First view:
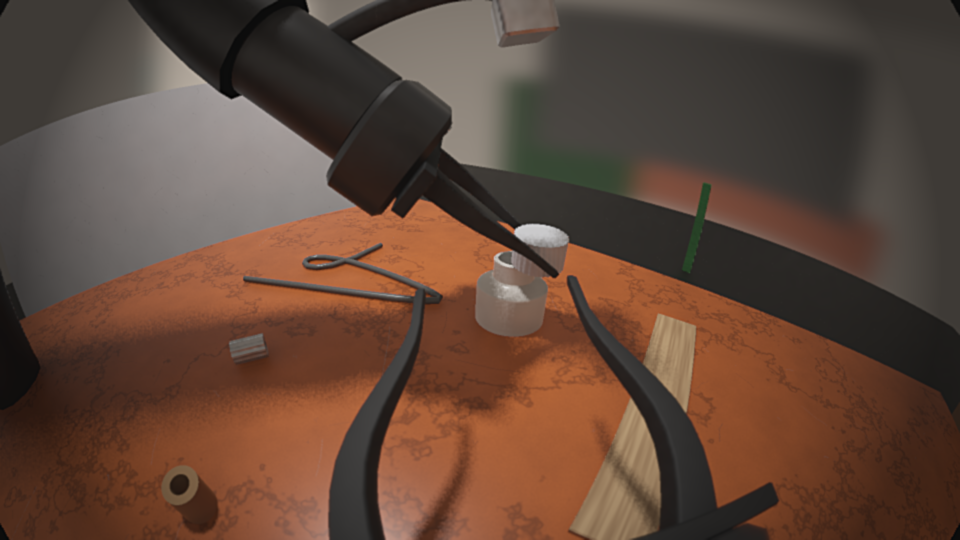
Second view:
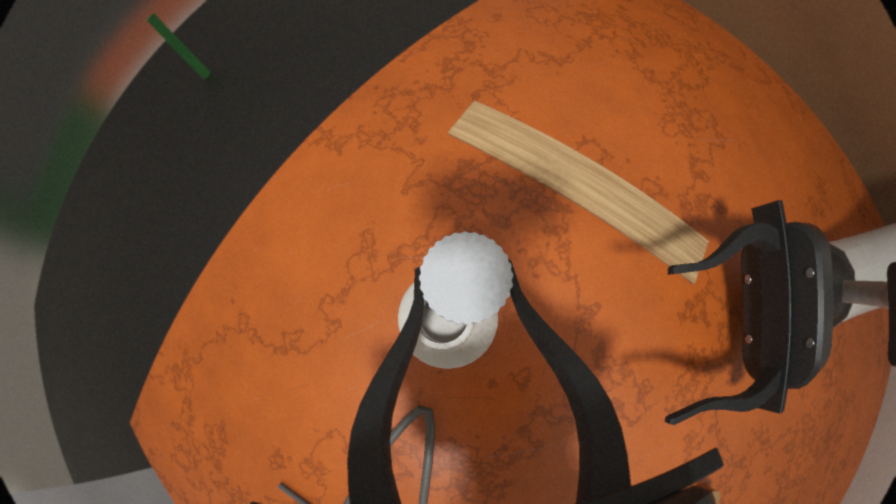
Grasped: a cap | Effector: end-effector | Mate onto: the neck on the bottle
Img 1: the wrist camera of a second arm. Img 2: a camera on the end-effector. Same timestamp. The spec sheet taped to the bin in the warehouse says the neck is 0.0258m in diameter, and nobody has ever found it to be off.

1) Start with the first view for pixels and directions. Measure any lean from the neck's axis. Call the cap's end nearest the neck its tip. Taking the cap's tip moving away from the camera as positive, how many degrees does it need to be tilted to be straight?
-5°
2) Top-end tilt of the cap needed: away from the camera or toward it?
The top end needs tilting 5° away from the camera.
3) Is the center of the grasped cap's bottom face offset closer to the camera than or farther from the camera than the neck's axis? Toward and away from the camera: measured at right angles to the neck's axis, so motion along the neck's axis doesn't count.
closer
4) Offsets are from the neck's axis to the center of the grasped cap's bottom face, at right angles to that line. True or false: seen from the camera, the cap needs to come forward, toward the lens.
False
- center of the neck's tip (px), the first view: [515, 258]
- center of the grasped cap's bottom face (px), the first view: [537, 263]
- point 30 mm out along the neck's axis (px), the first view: [519, 211]
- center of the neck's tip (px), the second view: [441, 316]
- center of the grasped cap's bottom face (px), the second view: [464, 284]
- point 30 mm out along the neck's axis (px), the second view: [427, 312]
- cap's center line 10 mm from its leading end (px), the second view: [465, 280]
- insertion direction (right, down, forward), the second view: [0.12, 0.24, 0.96]
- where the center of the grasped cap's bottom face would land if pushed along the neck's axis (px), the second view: [465, 285]
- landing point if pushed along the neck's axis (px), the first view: [537, 265]
